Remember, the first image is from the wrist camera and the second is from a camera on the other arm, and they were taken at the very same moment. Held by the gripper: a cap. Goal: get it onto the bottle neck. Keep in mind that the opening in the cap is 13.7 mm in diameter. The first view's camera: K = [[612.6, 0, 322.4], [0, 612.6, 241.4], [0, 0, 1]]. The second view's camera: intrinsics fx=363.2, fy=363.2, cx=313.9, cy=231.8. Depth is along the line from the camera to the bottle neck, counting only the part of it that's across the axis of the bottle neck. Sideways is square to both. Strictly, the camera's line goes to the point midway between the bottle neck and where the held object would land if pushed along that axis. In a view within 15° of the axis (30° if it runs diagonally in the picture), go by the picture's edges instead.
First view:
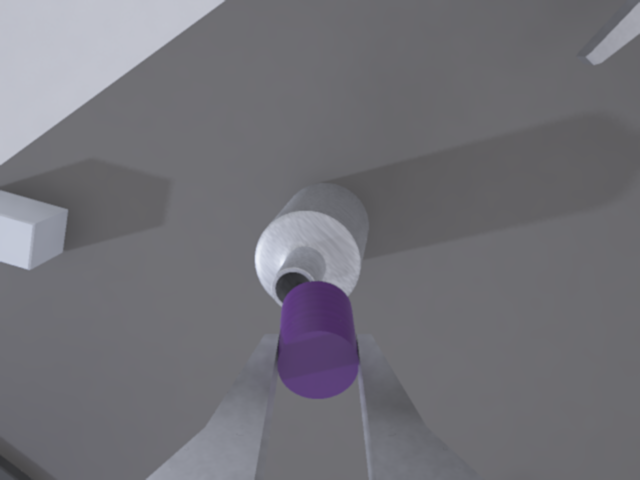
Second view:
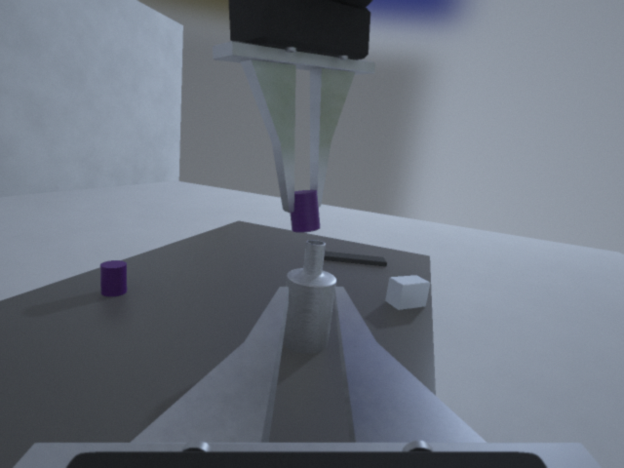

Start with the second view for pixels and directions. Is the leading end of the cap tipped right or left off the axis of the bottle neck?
Right
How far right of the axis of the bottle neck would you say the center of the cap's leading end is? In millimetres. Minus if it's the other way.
-6.7
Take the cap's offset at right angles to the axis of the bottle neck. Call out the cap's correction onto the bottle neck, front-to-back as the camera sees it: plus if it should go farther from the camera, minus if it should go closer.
+3.0 mm
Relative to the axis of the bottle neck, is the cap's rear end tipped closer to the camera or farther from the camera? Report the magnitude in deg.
0 deg
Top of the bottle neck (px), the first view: (293, 289)
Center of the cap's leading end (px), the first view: (316, 311)
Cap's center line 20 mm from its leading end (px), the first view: (318, 359)
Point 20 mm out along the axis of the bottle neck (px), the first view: (278, 320)
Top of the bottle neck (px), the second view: (315, 242)
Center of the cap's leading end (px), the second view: (306, 229)
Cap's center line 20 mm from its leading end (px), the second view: (302, 195)
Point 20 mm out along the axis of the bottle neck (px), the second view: (319, 210)
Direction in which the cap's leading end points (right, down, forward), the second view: [0.09, 0.97, 0.22]
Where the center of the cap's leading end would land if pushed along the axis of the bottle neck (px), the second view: (304, 242)
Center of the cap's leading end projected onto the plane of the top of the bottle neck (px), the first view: (321, 299)
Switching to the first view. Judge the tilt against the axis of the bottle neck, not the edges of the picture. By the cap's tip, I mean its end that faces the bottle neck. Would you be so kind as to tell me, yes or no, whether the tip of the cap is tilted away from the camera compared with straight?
No
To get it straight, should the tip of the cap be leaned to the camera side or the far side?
Lean it 4° to the far side.
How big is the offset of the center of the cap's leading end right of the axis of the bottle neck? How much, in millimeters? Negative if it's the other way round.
7.3
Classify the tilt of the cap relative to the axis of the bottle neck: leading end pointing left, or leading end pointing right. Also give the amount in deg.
Left, 11 deg
